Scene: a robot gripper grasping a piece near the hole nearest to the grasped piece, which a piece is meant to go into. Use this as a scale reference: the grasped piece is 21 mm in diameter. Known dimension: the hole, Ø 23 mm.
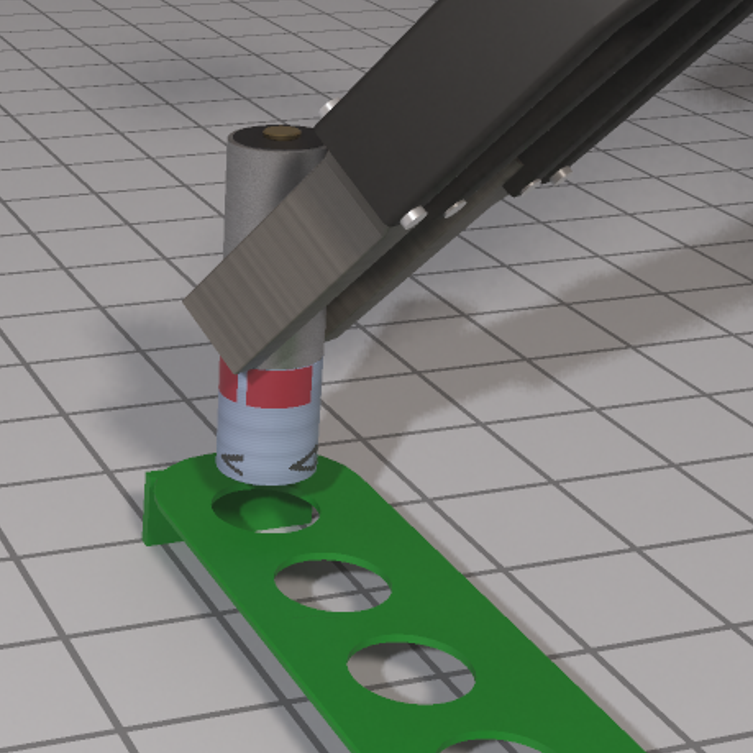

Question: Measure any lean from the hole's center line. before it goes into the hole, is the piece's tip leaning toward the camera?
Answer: yes
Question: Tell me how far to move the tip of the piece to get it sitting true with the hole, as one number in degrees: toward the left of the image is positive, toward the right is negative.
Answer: 2°
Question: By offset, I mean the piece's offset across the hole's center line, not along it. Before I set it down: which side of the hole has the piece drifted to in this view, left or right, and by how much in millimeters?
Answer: Left, 0.6 millimeters
